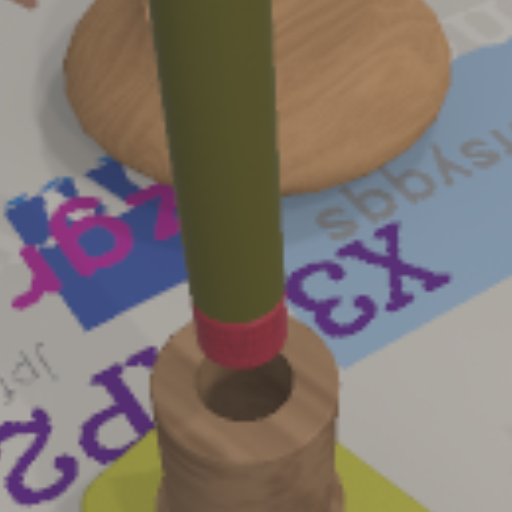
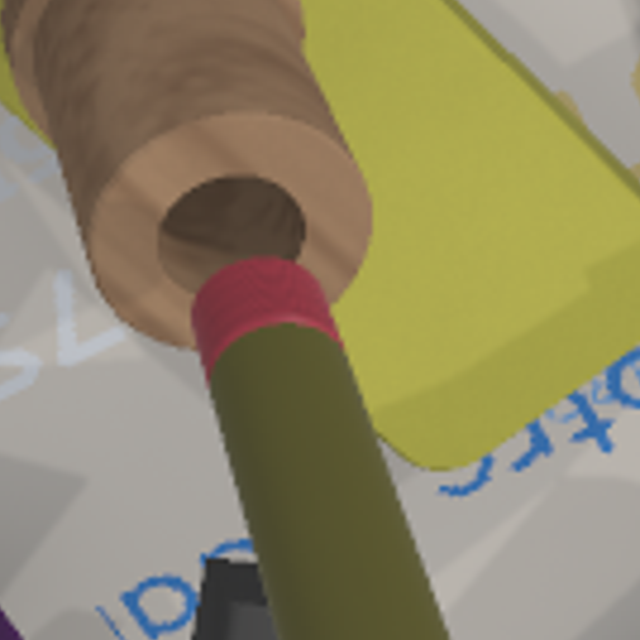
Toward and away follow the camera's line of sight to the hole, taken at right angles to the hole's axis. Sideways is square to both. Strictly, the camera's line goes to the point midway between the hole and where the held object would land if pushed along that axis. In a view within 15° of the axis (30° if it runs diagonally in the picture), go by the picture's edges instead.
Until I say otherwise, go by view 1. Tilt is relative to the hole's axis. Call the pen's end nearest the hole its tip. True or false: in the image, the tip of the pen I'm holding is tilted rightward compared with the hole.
True
